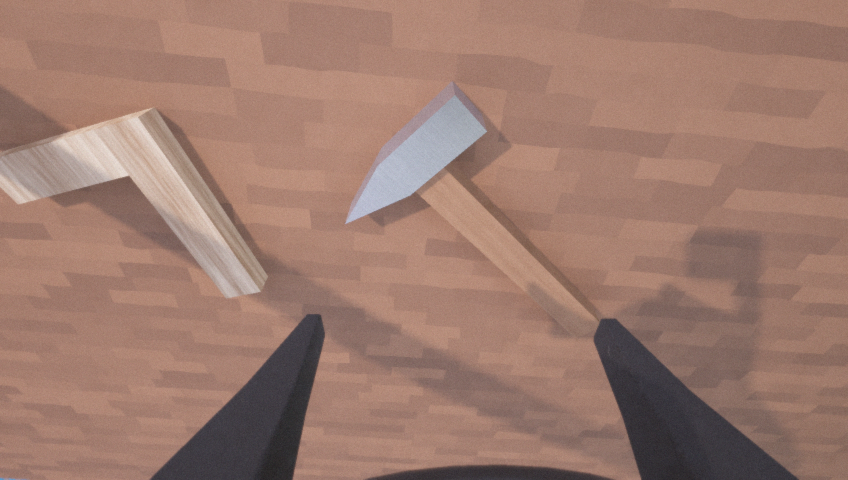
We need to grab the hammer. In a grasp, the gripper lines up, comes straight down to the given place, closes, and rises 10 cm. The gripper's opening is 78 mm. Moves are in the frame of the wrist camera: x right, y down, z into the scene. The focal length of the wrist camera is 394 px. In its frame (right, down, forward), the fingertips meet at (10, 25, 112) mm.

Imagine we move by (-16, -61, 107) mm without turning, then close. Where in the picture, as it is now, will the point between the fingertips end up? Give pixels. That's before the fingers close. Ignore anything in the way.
(413, 175)

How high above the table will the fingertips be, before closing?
21 mm

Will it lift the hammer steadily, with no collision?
Yes

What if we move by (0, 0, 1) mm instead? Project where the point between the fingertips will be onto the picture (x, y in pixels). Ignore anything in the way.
(459, 325)

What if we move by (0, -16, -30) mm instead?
(472, 283)

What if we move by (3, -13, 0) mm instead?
(468, 281)

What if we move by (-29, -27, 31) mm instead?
(373, 232)
